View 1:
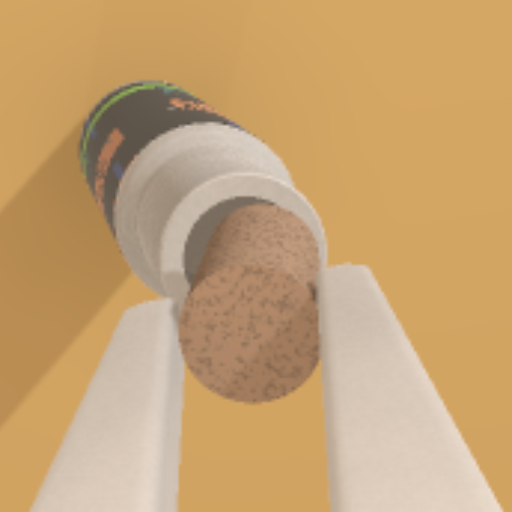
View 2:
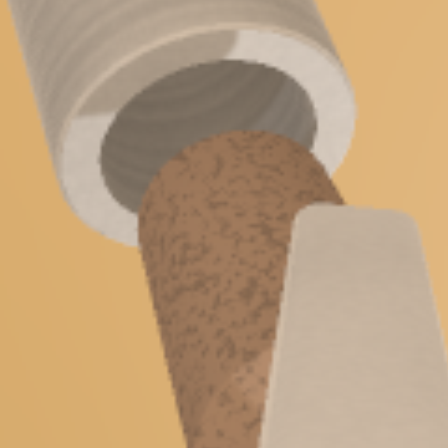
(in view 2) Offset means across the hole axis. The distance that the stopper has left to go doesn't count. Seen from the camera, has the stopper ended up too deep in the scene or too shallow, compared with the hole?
Too deep
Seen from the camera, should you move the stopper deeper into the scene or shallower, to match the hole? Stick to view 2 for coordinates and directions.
Shallower
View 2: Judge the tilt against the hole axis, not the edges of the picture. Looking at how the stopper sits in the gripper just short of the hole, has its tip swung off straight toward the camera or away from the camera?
Its tip has swung 15° away from the camera.
